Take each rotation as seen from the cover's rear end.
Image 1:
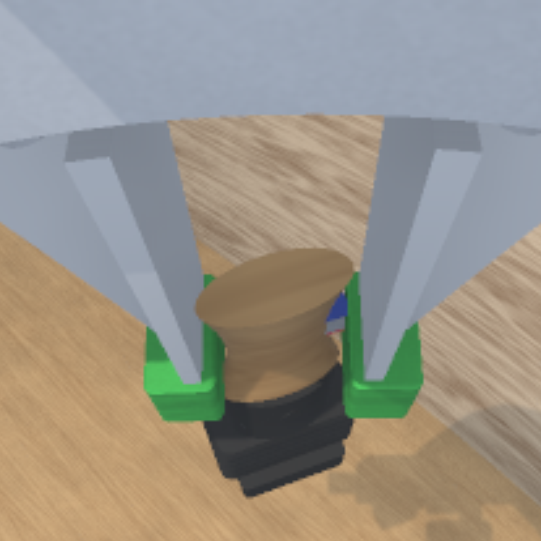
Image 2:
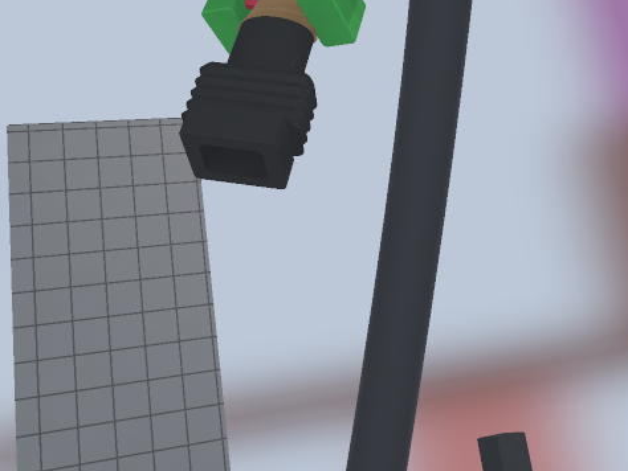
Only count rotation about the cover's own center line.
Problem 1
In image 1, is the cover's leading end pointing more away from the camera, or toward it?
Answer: Away
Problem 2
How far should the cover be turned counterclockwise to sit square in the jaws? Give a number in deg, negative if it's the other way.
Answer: -20.1
